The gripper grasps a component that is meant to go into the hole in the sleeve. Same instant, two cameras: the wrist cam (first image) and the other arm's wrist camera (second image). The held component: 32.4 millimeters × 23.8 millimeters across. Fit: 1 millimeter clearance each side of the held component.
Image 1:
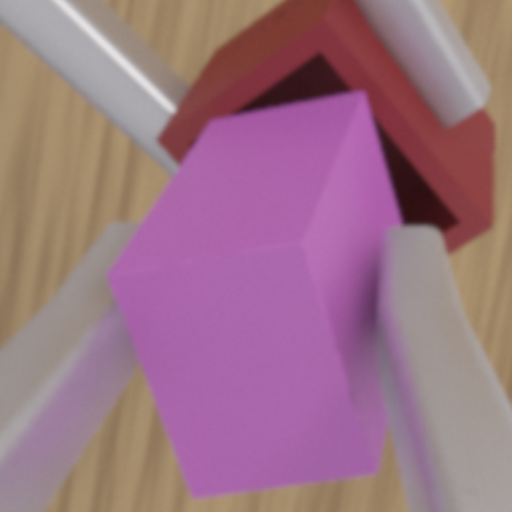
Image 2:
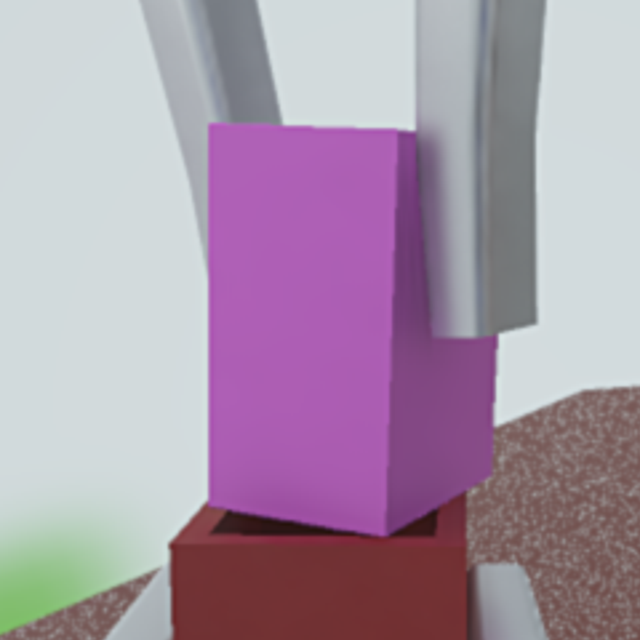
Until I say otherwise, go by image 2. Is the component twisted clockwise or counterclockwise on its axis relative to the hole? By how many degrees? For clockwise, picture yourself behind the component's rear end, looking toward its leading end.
clockwise, 23°
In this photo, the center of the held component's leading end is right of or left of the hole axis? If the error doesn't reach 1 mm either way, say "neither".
right
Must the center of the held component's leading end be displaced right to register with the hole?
no
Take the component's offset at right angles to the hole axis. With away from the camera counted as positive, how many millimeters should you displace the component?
-1.0 mm
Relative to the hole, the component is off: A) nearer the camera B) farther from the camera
B
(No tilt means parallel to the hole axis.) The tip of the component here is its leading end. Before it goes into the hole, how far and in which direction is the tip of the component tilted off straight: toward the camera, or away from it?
2° away from the camera
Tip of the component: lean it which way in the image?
Right
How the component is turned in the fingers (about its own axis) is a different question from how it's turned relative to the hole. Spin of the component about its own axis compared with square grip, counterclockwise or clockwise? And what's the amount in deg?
counterclockwise, 16°
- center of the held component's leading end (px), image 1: (316, 201)
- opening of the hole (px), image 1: (325, 183)
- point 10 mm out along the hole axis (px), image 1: (315, 215)
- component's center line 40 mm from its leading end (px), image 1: (254, 353)
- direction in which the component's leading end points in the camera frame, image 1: [0.10, -0.37, 0.93]
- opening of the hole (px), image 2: (338, 499)
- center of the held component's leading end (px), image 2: (359, 491)
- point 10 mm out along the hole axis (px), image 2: (337, 422)
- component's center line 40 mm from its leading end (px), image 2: (367, 175)
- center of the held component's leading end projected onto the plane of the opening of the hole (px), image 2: (359, 497)
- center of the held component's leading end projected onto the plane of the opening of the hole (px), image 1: (317, 199)
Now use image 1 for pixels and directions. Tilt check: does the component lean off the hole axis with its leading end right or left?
right
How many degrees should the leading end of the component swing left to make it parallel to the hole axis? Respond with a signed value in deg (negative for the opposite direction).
2
